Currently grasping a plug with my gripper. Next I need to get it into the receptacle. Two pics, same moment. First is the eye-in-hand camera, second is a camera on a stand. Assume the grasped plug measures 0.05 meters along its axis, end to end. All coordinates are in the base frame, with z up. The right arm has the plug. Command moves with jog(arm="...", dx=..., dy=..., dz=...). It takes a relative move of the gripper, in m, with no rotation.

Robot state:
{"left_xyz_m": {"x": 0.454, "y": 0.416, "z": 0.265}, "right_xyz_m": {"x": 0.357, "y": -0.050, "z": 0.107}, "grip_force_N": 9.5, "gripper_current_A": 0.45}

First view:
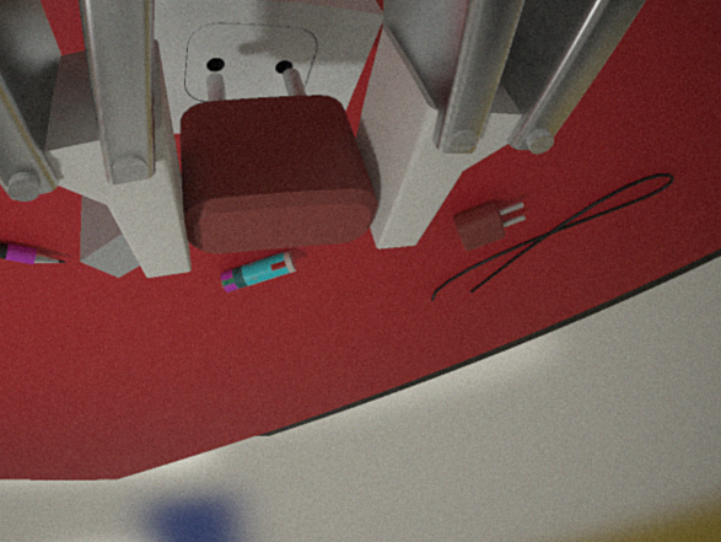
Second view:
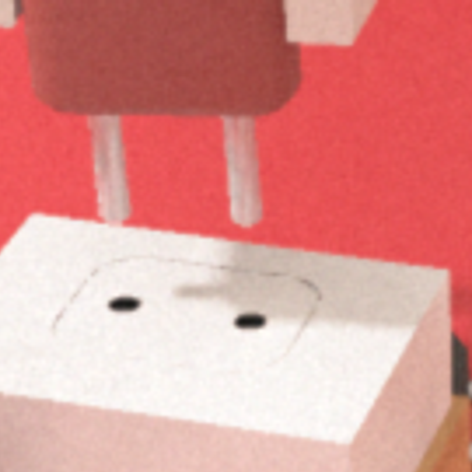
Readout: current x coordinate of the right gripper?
0.357
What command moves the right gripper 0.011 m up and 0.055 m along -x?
jog(arm="right", dx=-0.055, dy=0.000, dz=0.011)
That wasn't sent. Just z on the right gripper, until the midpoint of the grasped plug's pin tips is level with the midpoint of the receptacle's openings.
jog(arm="right", dx=0.000, dy=0.000, dz=-0.012)
